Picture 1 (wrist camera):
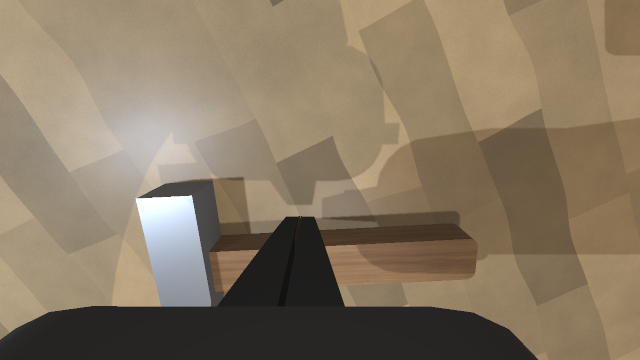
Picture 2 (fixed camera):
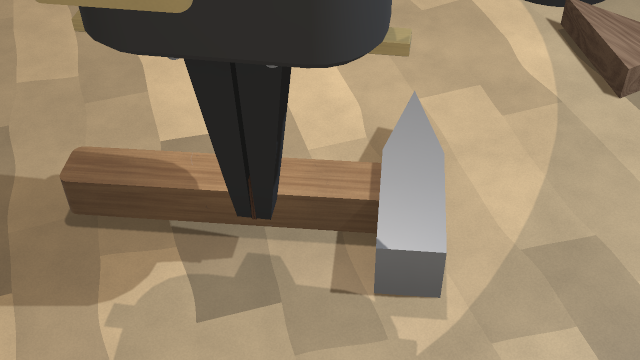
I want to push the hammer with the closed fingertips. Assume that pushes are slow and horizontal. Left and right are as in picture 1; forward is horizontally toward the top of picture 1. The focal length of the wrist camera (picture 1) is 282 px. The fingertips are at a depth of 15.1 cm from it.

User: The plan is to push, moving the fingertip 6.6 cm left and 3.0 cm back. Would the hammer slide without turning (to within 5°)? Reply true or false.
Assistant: true
